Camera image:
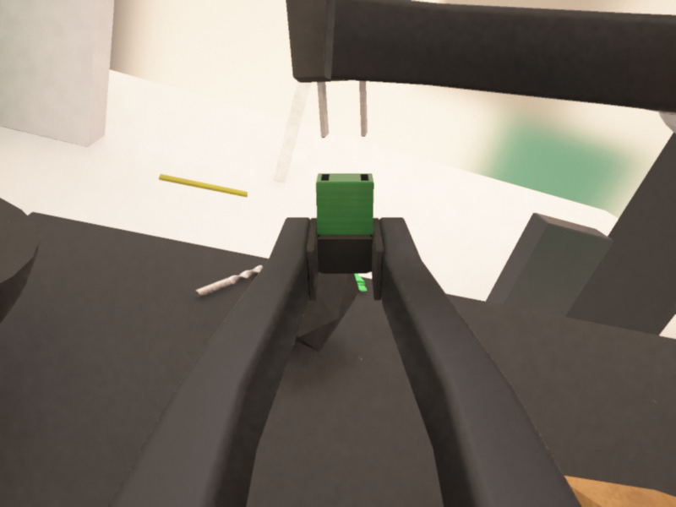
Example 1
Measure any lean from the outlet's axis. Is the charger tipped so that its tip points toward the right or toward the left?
Its tip points toward the right.
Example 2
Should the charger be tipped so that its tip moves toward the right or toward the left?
Its tip should move toward the left.
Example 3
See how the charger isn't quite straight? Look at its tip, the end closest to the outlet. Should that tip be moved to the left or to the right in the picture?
Left
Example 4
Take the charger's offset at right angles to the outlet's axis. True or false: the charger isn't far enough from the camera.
False
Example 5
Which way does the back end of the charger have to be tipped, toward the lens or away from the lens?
Toward the lens
